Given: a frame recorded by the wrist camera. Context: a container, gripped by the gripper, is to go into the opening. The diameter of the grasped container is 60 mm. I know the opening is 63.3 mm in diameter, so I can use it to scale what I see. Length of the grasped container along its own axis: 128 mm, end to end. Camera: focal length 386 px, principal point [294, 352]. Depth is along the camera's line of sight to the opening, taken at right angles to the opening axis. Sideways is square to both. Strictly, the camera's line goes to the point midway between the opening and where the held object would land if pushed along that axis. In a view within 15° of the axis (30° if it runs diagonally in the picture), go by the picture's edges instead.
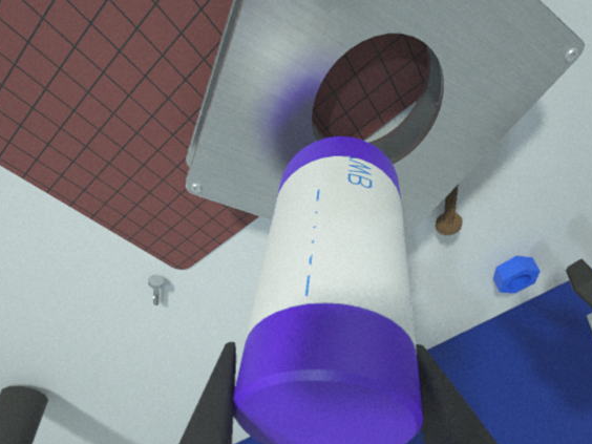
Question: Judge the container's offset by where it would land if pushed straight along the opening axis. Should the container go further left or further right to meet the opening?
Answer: right

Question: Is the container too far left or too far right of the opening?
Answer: left

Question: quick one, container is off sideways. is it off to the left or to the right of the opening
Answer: to the left

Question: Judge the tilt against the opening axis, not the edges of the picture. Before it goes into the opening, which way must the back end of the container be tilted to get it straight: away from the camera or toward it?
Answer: The back end must be tilted 11° away from the camera.

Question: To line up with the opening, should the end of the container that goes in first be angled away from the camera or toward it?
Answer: toward

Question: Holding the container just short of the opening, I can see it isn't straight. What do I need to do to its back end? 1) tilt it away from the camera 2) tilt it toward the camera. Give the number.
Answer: 1

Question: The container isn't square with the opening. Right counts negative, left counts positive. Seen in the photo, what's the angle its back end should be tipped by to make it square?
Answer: -9°

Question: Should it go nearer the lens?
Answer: Yes

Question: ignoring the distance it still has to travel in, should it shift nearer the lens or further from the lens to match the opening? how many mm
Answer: nearer the lens, 16.1 mm

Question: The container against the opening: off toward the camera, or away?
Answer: away
